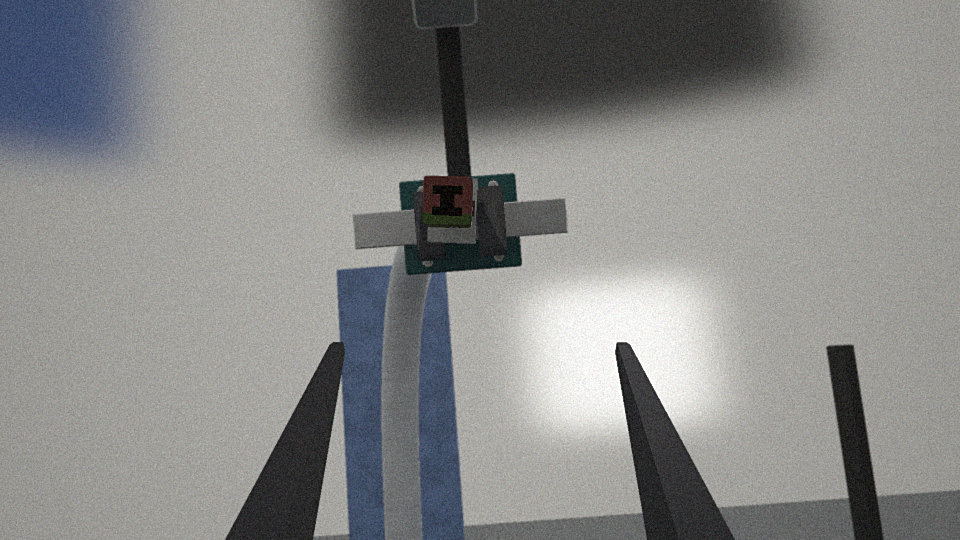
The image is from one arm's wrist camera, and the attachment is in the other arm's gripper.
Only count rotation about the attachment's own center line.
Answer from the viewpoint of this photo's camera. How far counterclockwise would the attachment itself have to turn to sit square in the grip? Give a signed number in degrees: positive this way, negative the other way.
6
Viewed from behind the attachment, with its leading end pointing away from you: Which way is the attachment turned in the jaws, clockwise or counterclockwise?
counterclockwise
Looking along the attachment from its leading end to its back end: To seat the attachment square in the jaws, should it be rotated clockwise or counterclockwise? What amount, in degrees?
6° counterclockwise
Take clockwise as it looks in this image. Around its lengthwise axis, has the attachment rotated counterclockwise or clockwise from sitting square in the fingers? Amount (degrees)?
6° clockwise
